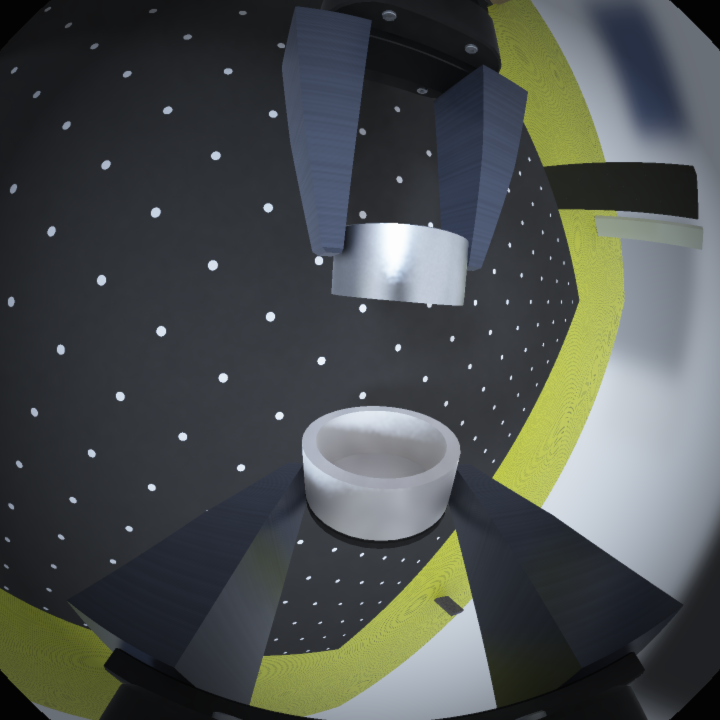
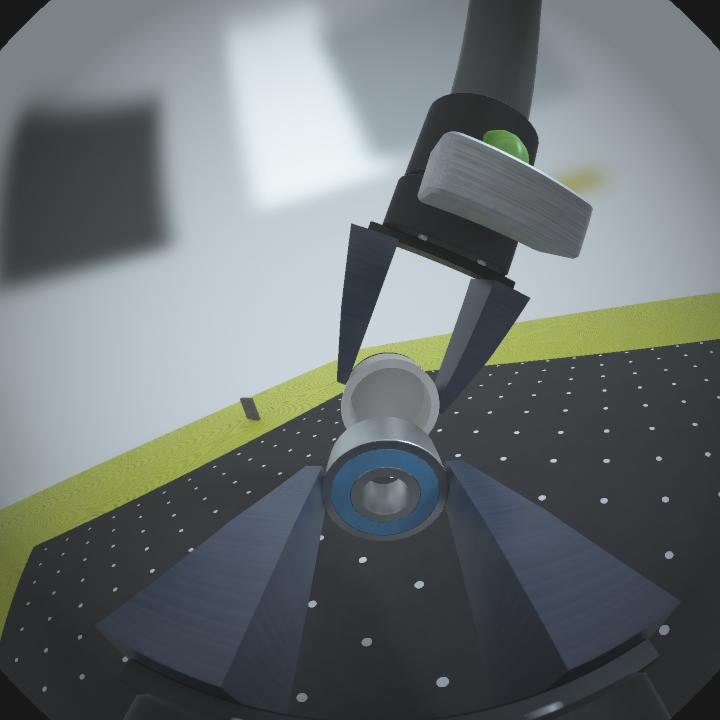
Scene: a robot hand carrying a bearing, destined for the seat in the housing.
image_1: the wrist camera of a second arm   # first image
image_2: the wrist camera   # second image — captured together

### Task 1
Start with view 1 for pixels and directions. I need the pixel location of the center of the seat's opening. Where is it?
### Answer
(381, 438)
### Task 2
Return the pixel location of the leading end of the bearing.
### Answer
(397, 297)
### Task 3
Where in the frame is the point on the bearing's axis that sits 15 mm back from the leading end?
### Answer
(400, 254)
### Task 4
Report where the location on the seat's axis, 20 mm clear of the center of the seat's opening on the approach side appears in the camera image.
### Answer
(385, 385)
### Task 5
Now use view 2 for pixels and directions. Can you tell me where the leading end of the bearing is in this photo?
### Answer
(383, 467)
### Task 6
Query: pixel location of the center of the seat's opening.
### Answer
(390, 408)
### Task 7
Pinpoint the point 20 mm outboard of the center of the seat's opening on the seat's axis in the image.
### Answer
(394, 421)
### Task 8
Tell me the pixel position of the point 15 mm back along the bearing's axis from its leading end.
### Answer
(384, 486)
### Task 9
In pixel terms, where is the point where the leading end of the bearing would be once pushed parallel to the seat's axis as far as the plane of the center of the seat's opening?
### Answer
(378, 424)
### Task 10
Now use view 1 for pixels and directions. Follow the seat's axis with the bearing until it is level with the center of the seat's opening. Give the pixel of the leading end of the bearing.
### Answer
(388, 423)
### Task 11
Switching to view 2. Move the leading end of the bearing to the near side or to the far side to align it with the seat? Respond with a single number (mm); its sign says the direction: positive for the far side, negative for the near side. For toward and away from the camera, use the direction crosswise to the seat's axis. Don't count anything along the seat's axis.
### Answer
-8.5
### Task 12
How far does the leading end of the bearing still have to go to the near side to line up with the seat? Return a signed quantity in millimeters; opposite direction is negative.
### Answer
8.5
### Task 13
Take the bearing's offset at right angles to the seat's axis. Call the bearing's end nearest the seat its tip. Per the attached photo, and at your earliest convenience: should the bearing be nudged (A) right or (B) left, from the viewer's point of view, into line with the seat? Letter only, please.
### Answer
A
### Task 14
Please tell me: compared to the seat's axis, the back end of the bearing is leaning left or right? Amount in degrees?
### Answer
2° left
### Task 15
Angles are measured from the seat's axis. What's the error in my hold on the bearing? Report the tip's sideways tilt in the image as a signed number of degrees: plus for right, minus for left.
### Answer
2°
